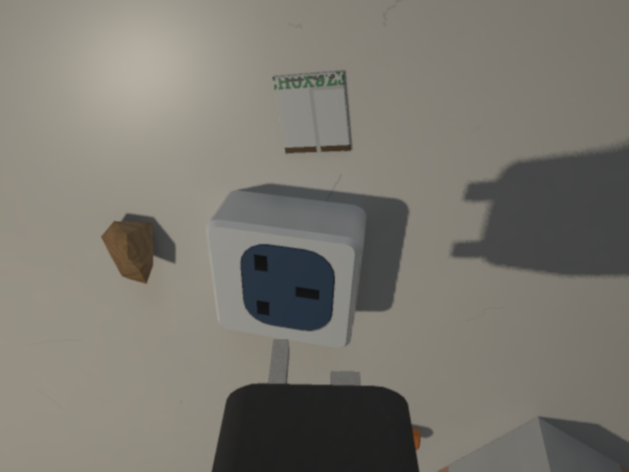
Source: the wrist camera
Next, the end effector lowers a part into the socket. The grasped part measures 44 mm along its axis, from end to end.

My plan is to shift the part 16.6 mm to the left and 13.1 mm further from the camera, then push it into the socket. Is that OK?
Not yet. Tilt the part's back end 9° to the left and 2° further from the camera, pivoting on its tip. Then make that move, and push it straight in.
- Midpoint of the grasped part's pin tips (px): [317, 374]
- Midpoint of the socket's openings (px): [287, 290]
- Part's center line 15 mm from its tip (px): [316, 423]
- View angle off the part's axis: 52°
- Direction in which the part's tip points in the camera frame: [0.02, -0.58, 0.82]
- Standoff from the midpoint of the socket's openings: 41.6 mm
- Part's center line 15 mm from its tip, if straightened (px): [306, 423]
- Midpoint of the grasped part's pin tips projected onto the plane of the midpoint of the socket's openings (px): [339, 277]
